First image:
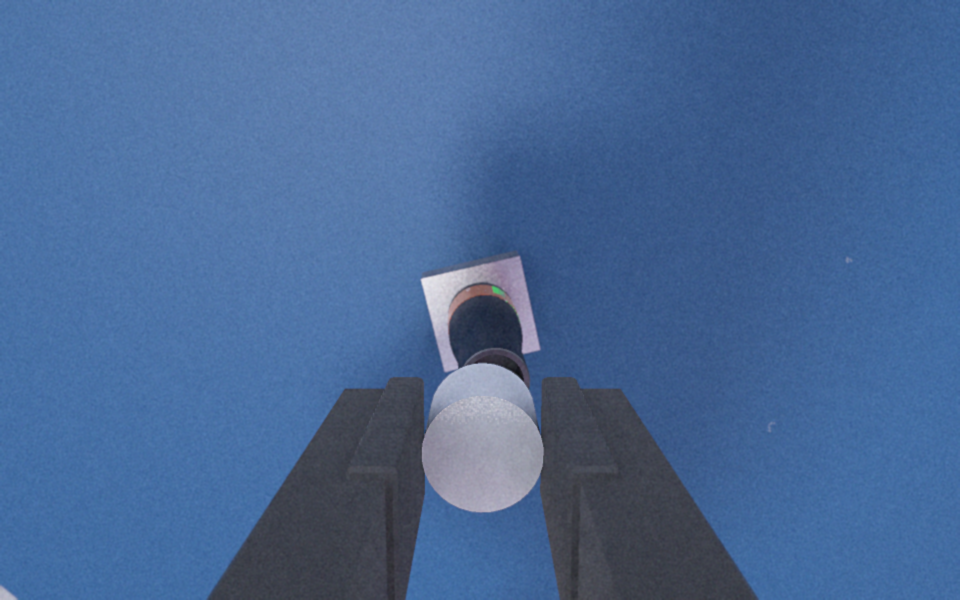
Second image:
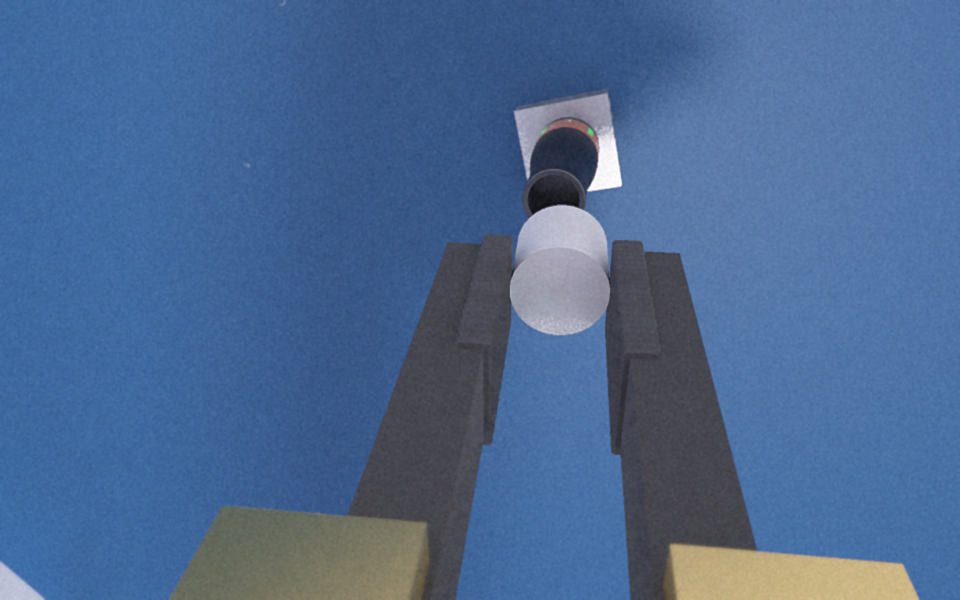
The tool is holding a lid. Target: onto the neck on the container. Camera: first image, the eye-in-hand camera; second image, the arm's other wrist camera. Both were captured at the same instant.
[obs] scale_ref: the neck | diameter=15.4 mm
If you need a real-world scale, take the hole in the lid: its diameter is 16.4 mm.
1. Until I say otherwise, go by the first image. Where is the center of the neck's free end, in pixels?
(494, 382)

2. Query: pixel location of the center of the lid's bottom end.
(482, 413)

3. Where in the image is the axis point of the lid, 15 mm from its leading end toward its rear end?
(482, 442)

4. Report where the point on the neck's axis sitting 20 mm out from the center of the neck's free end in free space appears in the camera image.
(502, 420)

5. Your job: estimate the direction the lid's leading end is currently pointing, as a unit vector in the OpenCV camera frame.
[0.00, -0.16, 0.99]

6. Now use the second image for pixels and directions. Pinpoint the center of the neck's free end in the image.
(553, 200)

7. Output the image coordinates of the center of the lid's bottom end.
(561, 246)

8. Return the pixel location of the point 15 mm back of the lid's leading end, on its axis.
(560, 279)

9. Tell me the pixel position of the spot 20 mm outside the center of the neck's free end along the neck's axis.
(546, 227)

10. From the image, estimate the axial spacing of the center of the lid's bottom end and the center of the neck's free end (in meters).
0.0234

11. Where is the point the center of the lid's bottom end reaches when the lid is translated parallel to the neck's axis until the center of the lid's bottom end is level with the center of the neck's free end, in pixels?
(568, 212)

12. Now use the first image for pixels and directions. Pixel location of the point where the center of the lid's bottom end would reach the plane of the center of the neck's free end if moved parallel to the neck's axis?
(476, 370)

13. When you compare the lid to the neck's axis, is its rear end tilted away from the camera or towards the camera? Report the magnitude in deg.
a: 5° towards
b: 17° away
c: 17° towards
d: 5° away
a

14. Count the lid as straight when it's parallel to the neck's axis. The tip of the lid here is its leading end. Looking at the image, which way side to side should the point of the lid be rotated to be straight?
Left

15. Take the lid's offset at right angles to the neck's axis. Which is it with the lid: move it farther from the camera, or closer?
Move it farther from the camera, 3.4 mm.

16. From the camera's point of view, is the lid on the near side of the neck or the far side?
The near side.

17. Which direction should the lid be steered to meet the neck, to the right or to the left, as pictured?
It should be steered to the right.

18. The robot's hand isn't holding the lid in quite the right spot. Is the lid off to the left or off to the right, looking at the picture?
It's off to the left.
